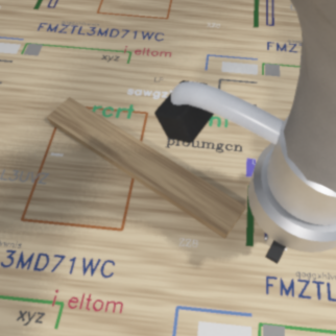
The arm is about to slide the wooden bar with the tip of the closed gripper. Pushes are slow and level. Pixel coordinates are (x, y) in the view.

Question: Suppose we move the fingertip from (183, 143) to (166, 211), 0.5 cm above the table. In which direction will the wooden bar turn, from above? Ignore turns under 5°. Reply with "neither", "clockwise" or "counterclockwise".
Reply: clockwise
